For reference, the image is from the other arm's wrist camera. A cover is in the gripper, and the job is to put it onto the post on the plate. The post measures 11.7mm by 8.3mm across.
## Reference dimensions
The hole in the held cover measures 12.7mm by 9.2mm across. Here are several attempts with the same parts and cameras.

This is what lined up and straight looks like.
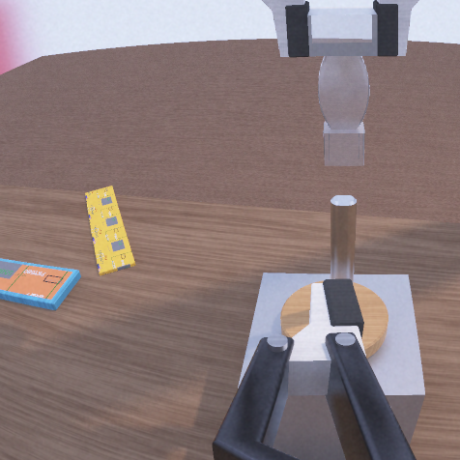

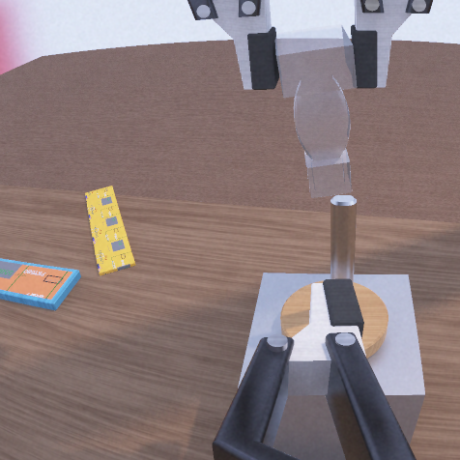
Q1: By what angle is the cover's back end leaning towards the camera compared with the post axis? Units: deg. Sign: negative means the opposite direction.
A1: 8
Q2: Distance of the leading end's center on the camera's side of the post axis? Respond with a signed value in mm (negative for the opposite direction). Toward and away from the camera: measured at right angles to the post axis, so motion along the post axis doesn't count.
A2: 12
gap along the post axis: 13 mm
